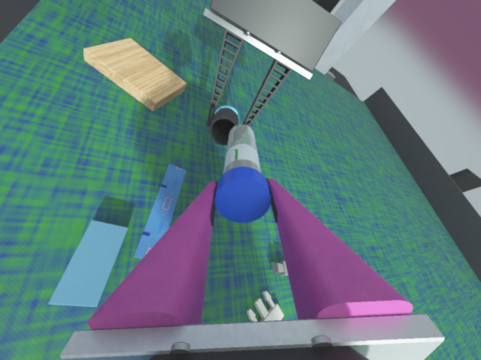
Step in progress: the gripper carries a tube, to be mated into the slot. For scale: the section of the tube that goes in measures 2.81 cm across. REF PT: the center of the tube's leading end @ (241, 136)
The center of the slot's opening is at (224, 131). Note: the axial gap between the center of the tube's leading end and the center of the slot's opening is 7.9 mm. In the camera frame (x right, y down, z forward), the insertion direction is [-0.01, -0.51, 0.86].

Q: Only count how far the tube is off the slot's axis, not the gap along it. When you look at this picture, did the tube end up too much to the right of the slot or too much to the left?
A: right
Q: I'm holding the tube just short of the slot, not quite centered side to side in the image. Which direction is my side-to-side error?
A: Rightward.
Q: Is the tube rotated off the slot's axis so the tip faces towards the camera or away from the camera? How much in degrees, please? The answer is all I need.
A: 1° towards
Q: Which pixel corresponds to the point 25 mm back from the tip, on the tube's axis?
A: (241, 145)
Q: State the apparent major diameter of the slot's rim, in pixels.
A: 26
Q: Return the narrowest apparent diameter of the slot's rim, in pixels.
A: 25
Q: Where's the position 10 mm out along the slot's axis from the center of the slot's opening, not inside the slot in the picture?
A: (223, 134)
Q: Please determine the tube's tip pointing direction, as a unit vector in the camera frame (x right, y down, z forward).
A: [0.00, -0.53, 0.85]
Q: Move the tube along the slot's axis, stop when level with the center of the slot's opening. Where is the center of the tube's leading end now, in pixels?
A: (241, 134)
